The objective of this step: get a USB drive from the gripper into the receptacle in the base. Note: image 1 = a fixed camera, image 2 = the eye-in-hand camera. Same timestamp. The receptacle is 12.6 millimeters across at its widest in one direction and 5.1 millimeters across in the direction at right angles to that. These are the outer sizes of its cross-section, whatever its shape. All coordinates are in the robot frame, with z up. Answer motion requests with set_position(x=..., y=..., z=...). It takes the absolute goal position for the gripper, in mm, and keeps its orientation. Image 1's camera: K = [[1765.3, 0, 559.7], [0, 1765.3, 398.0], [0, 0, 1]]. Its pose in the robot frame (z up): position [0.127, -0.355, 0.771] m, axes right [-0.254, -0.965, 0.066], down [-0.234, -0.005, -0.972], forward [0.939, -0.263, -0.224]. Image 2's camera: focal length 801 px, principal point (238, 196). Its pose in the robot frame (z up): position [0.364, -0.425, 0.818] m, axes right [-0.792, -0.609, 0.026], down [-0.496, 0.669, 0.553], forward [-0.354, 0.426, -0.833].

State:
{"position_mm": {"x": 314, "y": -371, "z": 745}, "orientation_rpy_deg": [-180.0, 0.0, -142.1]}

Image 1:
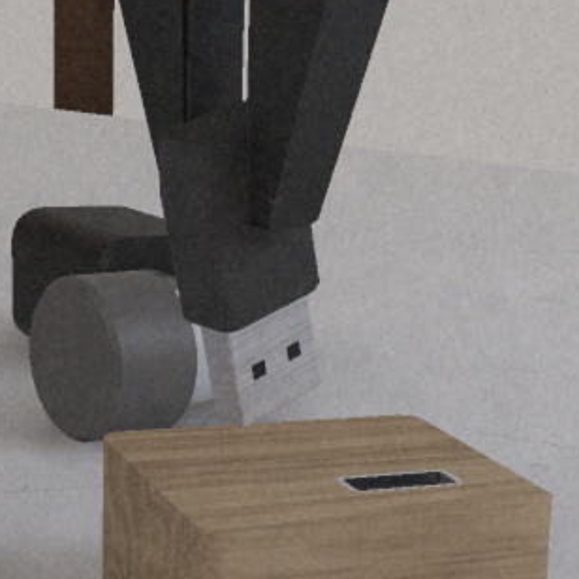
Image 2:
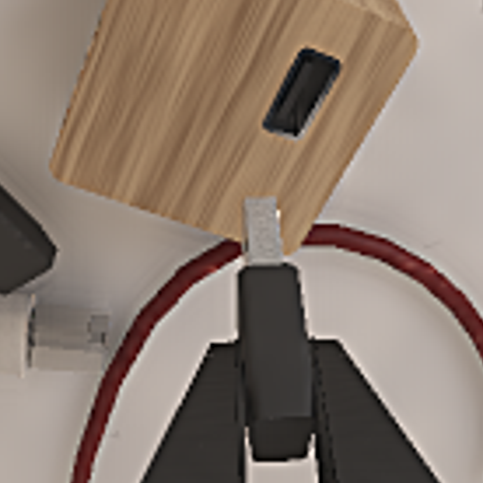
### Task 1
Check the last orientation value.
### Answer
[-180.0, 0.0, -142.1]

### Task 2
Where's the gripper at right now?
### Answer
{"x": 314, "y": -371, "z": 745}
